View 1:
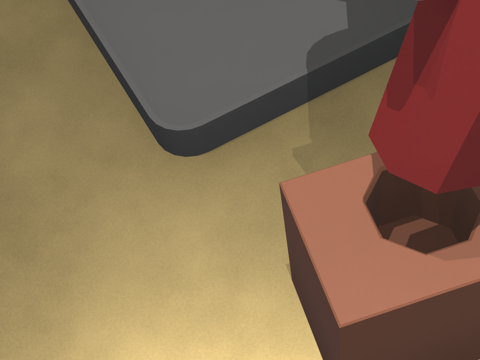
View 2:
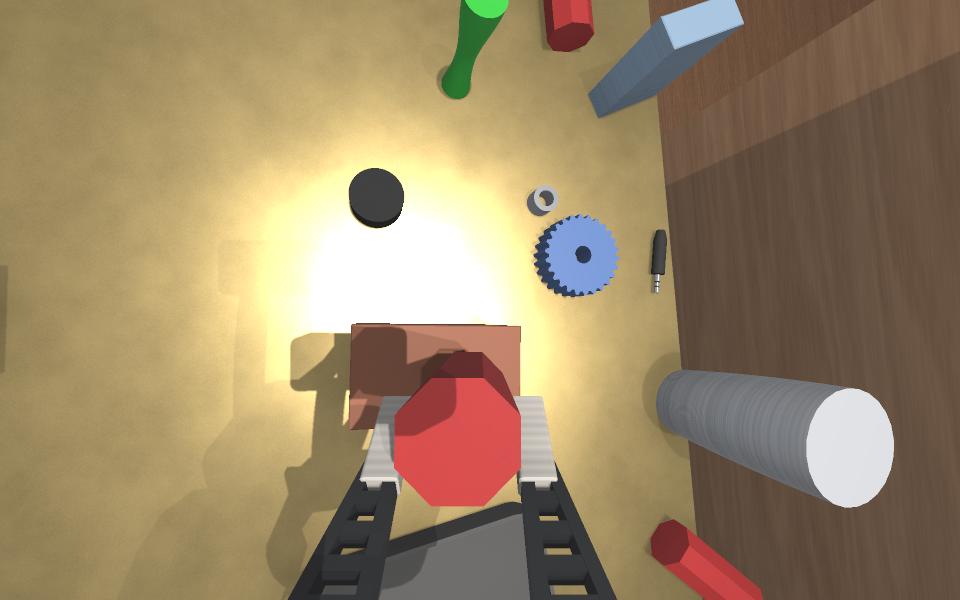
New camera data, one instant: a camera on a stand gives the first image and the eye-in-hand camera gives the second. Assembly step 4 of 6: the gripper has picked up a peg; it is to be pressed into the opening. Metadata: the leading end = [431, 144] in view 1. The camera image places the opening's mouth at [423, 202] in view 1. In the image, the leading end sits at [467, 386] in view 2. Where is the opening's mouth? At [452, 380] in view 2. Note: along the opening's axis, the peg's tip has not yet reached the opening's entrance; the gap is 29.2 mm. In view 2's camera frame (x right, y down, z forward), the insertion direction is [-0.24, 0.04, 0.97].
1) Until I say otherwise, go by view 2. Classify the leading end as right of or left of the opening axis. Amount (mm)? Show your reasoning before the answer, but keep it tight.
Leading end at [467, 386], opening at [452, 380]
Gap along the axis ≈ 29.2 mm
Pushed straight in, it lands at [455, 377]
Its miss has a component of 2.8 px right
Scale that way ≈ 2.0 px/mm
Offset = 2.8 / 2.0 = 1.4 mm
Answer: 1.4 mm right

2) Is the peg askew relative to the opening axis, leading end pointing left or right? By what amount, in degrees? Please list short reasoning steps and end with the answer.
Leading end at [467, 386]
50 mm back along its center line: [462, 413]
If it were straight, that would be at [503, 413]
The difference has a component of 39.0 px left
At about 3.19 px/mm, that's 39.0 / 3.19 = 12.2 mm
Its back end leans asin(12.2 / 50) = 14° that way, so its leading end points right
Answer: 14° right

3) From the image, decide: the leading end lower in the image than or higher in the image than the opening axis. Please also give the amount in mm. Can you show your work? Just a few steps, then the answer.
Leading end at [467, 386], opening at [452, 380]
Gap along the axis ≈ 29.2 mm
Pushed straight in, it lands at [455, 377]
Its miss has a component of 3.5 px up in the image
Scale that way ≈ 2.04 px/mm
Offset = 3.5 / 2.04 = 1.7 mm
Answer: 1.7 mm higher

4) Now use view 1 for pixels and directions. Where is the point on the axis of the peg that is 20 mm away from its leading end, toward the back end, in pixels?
[458, 85]

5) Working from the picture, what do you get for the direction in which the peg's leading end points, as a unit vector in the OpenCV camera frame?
[-0.12, 0.63, 0.77]

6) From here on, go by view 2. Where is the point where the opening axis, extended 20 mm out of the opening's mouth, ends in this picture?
[460, 387]

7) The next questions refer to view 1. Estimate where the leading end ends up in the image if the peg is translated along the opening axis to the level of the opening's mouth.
[421, 208]

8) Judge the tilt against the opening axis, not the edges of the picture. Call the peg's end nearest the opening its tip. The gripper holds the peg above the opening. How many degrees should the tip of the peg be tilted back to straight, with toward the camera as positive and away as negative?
-7°

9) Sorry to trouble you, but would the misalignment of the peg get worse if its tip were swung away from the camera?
No
